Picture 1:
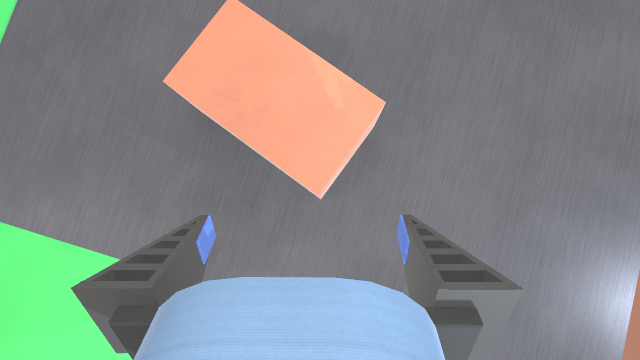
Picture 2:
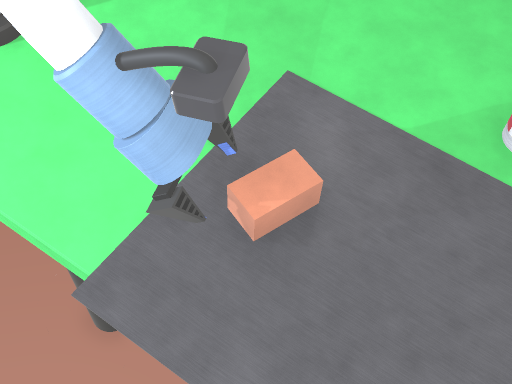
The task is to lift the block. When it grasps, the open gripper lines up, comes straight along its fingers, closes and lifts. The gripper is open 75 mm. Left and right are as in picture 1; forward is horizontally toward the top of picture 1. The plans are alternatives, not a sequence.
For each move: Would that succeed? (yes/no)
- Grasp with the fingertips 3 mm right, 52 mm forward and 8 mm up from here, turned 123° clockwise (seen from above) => yes
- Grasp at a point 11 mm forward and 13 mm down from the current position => no
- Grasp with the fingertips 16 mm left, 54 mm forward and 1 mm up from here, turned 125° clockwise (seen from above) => yes
